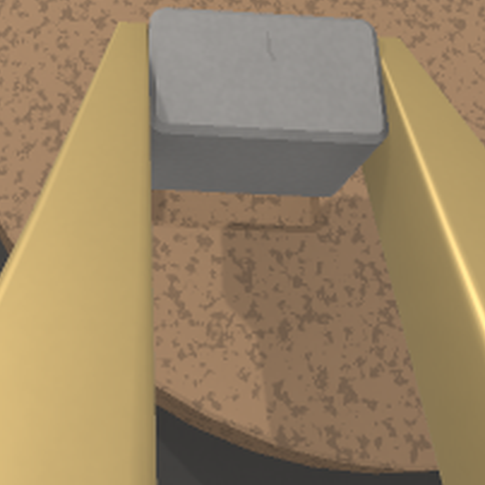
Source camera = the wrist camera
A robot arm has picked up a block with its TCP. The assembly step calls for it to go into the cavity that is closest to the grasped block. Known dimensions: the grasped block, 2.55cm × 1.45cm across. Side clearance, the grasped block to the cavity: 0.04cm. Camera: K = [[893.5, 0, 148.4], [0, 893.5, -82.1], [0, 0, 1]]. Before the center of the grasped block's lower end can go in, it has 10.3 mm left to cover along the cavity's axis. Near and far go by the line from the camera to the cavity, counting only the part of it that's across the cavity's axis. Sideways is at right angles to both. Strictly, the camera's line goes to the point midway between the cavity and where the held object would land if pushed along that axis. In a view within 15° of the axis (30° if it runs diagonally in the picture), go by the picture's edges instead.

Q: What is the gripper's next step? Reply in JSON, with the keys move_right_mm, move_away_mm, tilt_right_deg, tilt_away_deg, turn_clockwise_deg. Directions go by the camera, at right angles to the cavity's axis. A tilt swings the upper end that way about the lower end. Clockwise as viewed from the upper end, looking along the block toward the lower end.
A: {"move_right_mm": 0.1, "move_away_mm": 0.1, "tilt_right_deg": 0, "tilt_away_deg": 0, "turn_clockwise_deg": 0}

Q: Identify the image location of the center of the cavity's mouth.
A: [224, 162]

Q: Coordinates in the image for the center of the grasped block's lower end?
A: [235, 137]

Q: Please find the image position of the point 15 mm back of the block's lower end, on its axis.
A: [256, 93]

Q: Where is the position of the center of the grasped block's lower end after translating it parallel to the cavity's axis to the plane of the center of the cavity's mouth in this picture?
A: [223, 163]

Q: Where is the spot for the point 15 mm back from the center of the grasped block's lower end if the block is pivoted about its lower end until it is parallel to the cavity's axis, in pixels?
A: [256, 93]

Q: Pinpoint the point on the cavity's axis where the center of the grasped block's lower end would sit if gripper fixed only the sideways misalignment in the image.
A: [236, 137]
